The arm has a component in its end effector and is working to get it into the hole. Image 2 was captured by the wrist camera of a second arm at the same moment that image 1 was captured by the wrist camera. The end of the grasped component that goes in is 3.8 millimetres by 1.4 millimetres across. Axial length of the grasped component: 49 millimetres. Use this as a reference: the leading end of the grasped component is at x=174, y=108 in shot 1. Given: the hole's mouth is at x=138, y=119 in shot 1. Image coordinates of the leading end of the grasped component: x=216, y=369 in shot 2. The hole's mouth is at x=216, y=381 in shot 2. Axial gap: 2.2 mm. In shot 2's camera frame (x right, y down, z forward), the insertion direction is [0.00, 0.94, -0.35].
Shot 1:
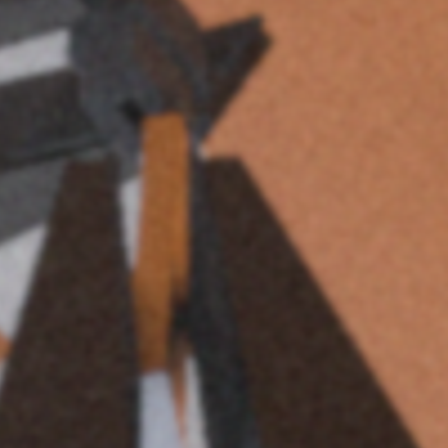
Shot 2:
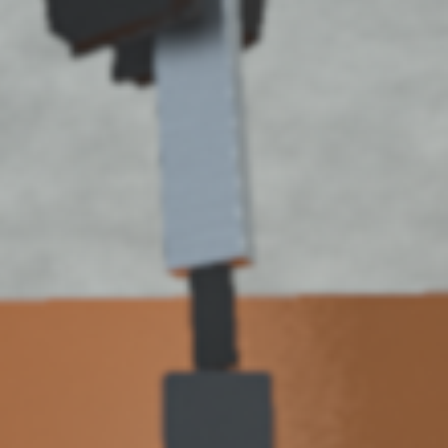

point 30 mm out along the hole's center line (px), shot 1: x=146, y=290
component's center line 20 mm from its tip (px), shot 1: x=167, y=217
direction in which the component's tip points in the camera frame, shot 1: [0.08, -0.35, 0.93]
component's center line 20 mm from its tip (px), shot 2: x=203, y=148
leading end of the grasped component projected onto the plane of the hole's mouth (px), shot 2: x=217, y=395
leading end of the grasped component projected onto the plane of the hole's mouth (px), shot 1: x=173, y=97

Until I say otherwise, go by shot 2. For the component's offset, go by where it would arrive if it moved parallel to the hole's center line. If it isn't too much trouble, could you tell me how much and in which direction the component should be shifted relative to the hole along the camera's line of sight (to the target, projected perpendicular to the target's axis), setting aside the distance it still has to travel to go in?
4 mm toward the camera

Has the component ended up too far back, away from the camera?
Yes

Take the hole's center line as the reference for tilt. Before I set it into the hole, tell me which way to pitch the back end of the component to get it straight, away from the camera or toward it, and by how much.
Away from the camera by 3°

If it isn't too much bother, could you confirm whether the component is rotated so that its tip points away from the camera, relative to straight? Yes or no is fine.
Yes

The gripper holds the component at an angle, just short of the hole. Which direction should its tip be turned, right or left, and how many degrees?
Left, 2 degrees

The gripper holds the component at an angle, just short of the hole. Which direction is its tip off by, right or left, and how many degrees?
Right, 2 degrees

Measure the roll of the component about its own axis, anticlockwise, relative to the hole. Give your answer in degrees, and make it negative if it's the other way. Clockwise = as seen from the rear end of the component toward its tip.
-26

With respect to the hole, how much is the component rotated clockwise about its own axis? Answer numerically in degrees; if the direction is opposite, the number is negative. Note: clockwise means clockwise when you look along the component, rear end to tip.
26

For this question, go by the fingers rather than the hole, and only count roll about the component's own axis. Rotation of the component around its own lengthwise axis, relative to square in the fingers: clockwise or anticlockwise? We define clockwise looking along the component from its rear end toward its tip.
anticlockwise

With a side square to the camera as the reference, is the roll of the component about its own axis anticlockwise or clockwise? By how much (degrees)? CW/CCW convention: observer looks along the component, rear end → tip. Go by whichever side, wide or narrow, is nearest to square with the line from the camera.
Can't tell exactly from this view: probably between 33° clockwise and 9° anticlockwise. I'd look again from closer, or from another side.

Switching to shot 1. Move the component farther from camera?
Yes

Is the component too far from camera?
No

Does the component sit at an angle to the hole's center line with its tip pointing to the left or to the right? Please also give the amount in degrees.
3° right

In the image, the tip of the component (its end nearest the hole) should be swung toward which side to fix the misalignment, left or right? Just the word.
left
